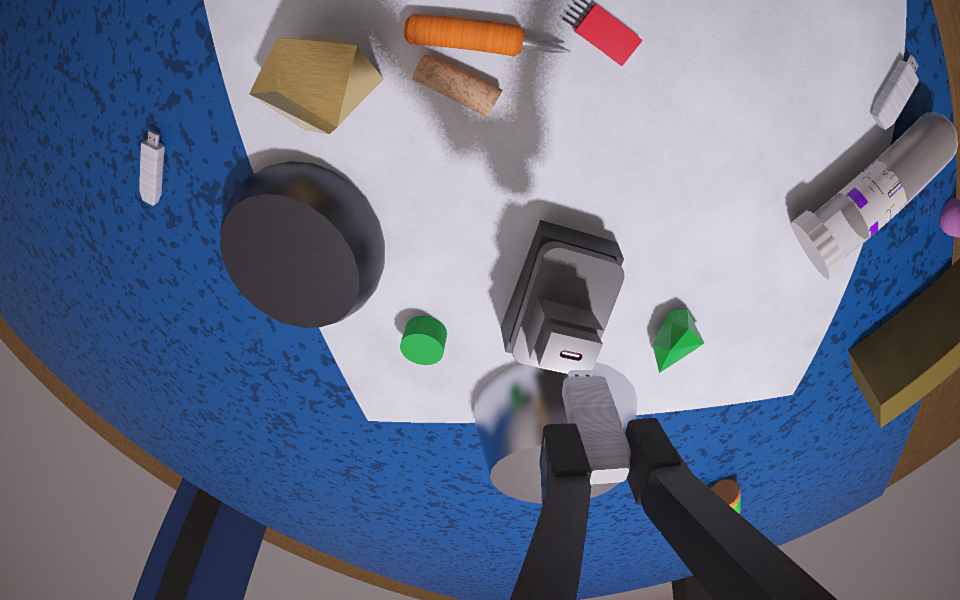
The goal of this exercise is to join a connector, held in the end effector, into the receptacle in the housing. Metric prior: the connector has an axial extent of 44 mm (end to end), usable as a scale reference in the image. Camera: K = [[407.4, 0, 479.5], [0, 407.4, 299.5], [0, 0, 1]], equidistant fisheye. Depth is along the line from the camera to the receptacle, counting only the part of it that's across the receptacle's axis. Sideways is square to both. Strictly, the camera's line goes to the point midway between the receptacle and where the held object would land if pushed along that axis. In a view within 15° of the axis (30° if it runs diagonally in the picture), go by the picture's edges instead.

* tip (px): (579, 372)
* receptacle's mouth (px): (571, 355)
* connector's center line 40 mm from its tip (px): (605, 463)
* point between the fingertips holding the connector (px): (598, 442)
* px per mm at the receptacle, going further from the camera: 2.3
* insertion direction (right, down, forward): [0.00, -0.37, 0.93]
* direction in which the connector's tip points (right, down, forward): [0.02, -0.45, 0.89]
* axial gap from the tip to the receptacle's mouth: 14 mm
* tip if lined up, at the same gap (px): (579, 375)
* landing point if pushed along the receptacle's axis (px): (571, 352)
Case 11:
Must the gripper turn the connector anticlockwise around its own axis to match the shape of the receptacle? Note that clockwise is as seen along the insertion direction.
no
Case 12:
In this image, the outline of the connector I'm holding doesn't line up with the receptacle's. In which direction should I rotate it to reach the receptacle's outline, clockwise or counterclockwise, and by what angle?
Clockwise, 14°.
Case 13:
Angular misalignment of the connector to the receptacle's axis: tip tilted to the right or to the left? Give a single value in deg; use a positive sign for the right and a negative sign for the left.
3
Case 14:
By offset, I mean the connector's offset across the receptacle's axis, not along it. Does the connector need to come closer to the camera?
No.
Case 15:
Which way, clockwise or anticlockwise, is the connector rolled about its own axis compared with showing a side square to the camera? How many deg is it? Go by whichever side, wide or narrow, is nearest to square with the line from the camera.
clockwise, 21°
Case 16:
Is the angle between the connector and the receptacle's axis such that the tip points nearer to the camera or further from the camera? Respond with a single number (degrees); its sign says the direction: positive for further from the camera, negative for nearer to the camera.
-4
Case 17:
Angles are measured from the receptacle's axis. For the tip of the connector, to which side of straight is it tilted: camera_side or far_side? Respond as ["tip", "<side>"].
["tip", "camera_side"]
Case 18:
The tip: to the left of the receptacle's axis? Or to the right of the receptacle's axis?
right
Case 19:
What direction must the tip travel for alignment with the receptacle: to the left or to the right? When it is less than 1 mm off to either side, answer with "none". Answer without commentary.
none
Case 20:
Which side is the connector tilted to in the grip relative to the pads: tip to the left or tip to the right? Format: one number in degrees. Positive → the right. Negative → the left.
1
